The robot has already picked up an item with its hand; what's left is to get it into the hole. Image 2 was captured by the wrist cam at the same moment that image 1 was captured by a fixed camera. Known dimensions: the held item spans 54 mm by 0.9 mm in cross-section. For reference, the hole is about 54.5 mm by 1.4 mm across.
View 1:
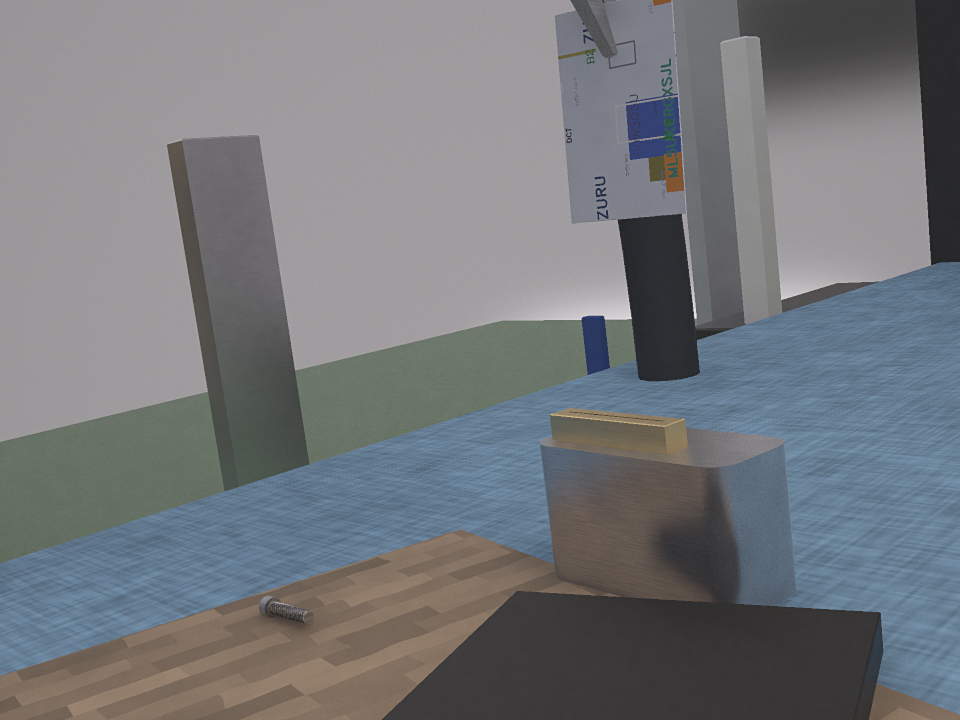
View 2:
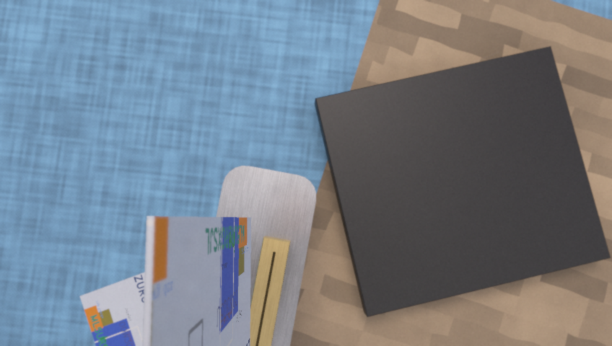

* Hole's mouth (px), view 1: [614, 416]
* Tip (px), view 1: [627, 218]
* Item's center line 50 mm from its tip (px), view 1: [617, 94]
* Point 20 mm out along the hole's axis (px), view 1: [609, 370]
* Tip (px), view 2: [248, 307]
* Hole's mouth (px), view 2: [263, 308]
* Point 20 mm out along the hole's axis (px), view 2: [260, 317]
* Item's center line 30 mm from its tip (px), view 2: [231, 332]
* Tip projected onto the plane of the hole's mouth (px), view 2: [266, 271]
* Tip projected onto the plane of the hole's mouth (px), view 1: [647, 418]
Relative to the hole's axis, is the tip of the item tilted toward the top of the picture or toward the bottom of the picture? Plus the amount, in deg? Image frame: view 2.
Down, 1 deg
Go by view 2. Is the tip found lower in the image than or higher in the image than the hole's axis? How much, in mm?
Higher, 17 mm
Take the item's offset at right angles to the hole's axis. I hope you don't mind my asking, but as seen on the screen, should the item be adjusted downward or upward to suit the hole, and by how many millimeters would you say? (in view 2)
Downward, 17 mm
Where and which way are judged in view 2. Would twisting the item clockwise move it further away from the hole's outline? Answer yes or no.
No
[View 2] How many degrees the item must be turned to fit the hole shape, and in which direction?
10° clockwise
